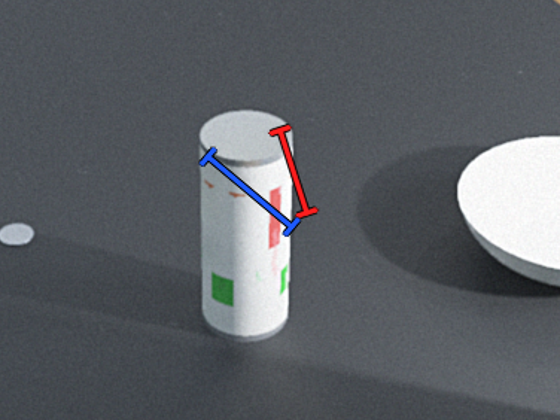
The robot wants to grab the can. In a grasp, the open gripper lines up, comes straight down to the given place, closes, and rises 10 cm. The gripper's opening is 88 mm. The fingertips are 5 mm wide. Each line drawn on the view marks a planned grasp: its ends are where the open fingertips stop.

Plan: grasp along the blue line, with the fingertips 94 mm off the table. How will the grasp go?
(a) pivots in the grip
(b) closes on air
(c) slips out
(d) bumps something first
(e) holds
e
